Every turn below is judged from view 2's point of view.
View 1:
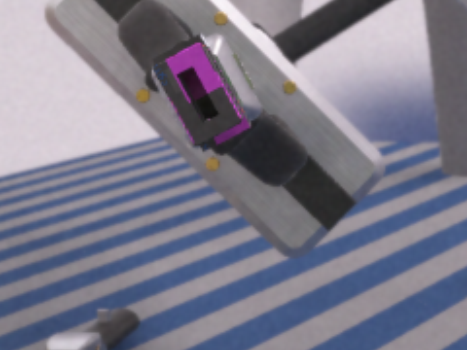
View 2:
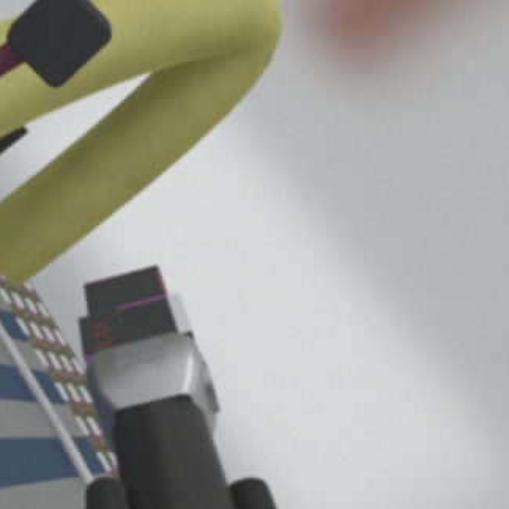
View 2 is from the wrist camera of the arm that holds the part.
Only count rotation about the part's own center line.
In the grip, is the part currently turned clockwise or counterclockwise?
counterclockwise
